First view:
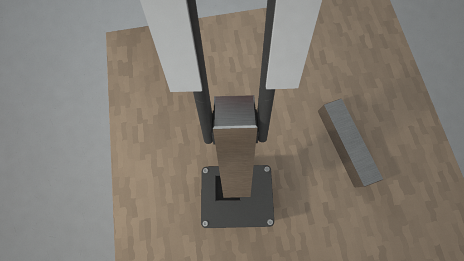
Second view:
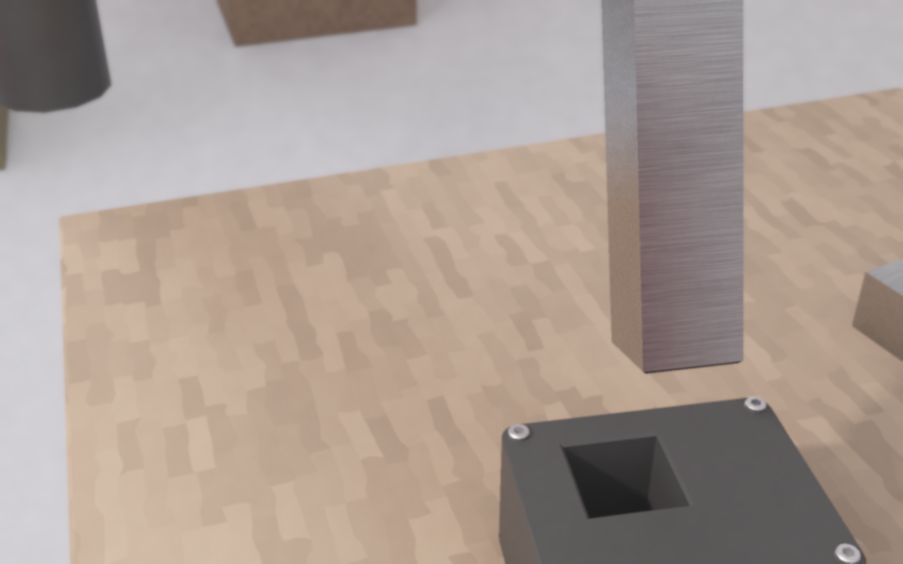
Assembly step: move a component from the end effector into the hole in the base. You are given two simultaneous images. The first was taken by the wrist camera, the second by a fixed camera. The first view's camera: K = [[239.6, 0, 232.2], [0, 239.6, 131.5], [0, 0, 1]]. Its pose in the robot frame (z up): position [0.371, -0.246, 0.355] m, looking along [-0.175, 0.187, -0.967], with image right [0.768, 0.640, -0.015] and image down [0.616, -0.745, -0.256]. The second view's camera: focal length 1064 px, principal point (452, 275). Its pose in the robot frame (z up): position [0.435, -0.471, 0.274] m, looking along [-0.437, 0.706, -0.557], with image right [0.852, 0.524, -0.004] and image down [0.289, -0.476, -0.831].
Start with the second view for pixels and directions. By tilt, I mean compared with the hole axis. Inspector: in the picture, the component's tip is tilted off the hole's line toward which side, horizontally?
Right
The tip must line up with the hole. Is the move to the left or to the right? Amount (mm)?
left, 9.8 mm
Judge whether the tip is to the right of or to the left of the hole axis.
right
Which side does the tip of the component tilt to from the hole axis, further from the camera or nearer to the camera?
nearer
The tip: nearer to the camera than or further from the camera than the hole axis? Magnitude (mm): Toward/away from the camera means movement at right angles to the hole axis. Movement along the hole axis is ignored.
further, 5.6 mm
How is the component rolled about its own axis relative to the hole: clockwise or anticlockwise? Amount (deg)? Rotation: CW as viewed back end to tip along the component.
0 deg
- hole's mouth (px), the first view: (227, 187)
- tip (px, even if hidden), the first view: (236, 185)
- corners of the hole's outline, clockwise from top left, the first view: (215, 175), (239, 175), (240, 199), (215, 200)
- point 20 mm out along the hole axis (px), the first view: (227, 187)
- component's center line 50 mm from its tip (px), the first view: (236, 163)
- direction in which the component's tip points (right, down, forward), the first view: [0.02, 0.58, 0.82]
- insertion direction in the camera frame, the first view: [0.01, 0.26, 0.97]
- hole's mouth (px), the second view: (624, 473)
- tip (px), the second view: (674, 354)
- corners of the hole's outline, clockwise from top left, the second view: (563, 444), (656, 433), (690, 503), (589, 516)
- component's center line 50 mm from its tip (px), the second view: (672, 178)
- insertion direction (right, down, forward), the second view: [0.00, 0.83, 0.56]
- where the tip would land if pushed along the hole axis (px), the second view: (659, 465)
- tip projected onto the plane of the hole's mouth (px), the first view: (236, 186)
